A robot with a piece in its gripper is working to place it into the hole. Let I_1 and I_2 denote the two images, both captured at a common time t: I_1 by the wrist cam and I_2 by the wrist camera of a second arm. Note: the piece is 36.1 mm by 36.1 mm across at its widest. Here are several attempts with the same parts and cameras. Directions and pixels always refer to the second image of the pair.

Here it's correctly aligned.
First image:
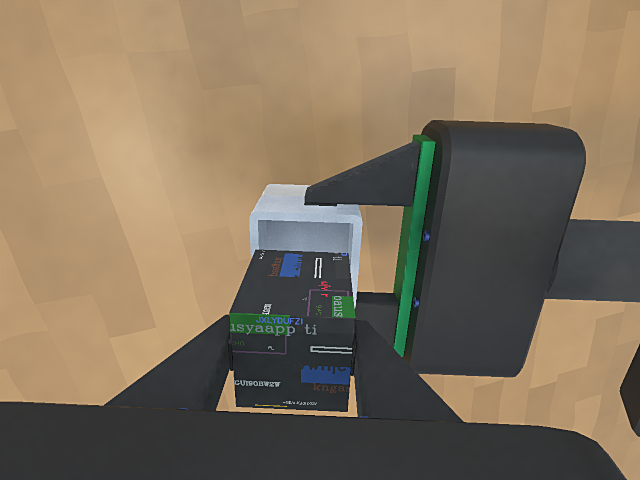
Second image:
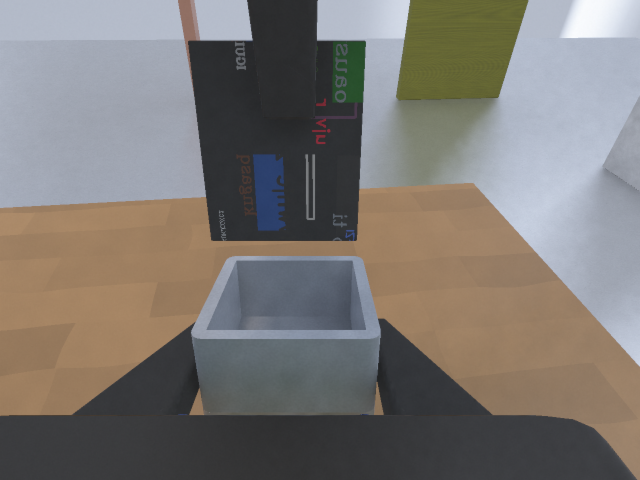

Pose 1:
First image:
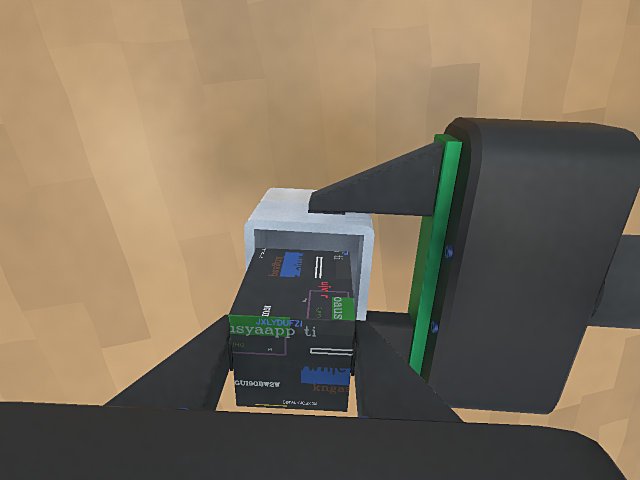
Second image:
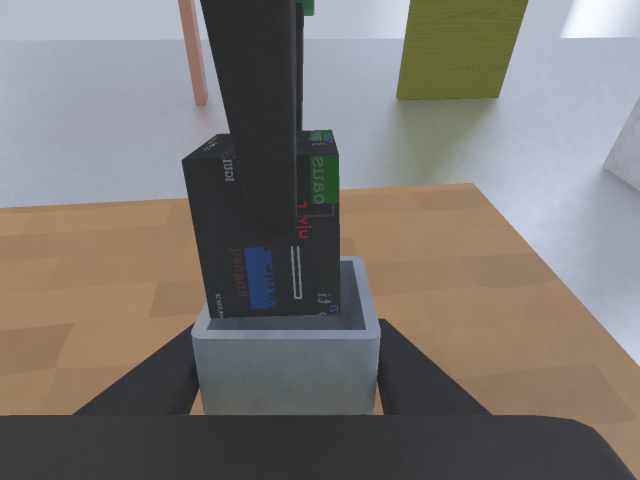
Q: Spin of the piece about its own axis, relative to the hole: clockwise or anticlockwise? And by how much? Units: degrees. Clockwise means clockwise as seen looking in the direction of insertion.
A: 0°
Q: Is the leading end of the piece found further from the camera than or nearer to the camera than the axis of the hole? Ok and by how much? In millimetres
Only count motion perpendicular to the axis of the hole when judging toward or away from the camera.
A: further, 2.2 mm
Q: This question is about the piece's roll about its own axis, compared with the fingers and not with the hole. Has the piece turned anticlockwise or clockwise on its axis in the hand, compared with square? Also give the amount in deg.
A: 0°
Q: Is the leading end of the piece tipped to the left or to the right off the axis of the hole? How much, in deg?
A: right, 2°
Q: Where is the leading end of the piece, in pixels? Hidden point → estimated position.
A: (280, 283)
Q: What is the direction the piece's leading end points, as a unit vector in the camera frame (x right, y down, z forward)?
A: [0.03, 0.91, 0.42]
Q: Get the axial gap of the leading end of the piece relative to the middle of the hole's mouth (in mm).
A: 1.2 mm
